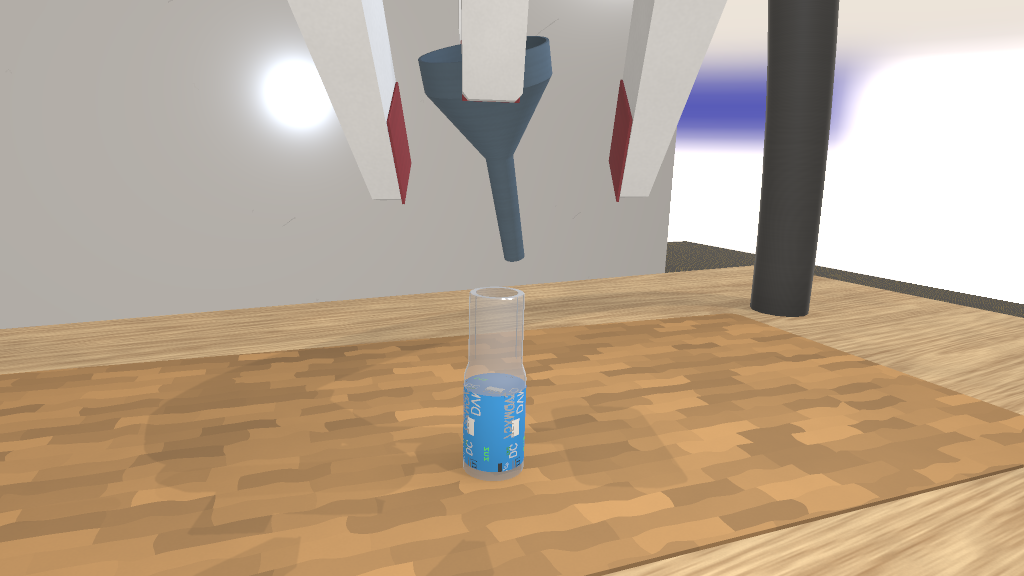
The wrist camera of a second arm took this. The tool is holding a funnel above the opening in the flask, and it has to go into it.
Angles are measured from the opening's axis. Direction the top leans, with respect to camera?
Toward the camera.
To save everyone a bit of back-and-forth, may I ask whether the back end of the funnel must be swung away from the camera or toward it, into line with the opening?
Away
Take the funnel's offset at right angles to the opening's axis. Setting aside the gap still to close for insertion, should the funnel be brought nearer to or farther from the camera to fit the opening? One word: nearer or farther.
farther
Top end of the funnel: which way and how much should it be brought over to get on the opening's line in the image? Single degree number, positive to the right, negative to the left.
9°
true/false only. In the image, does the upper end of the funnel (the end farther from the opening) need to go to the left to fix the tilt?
false
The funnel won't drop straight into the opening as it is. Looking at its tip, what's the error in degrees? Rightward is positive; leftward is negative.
+9°
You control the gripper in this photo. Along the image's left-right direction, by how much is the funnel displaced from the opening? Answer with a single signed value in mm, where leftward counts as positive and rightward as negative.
-6.3 mm
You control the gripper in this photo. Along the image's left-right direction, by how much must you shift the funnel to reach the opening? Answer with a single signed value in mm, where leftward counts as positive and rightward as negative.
+6.3 mm
